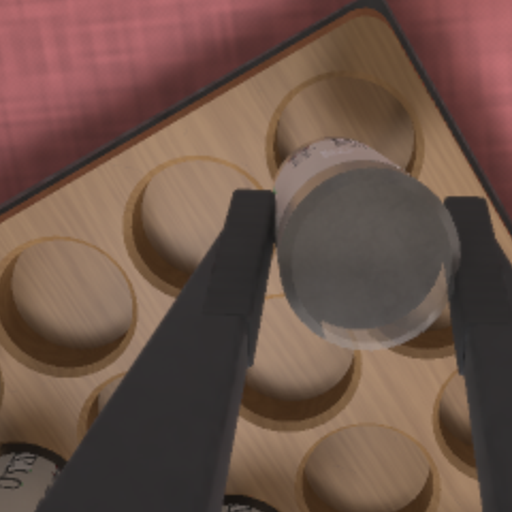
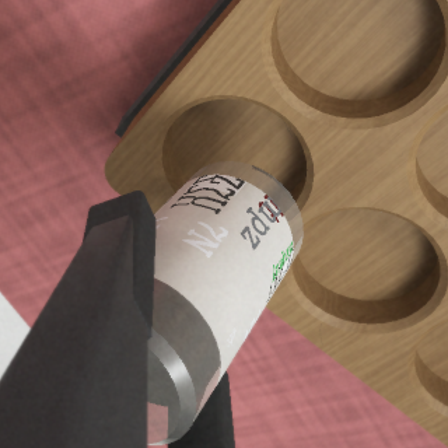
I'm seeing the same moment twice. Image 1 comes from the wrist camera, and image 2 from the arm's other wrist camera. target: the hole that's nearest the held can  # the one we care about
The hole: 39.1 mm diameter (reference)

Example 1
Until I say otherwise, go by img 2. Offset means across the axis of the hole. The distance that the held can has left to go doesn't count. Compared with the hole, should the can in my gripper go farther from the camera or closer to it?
It should go farther from the camera.

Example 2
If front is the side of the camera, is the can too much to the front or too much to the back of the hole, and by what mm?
Too much to the front, 2.0 mm.

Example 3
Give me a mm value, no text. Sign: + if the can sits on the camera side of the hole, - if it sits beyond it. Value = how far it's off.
2.0

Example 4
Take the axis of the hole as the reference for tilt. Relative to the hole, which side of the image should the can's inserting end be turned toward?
Left

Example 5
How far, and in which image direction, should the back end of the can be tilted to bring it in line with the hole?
12° to the right

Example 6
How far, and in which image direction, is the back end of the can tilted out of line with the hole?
12° to the left

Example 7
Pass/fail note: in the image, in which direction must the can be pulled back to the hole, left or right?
Left
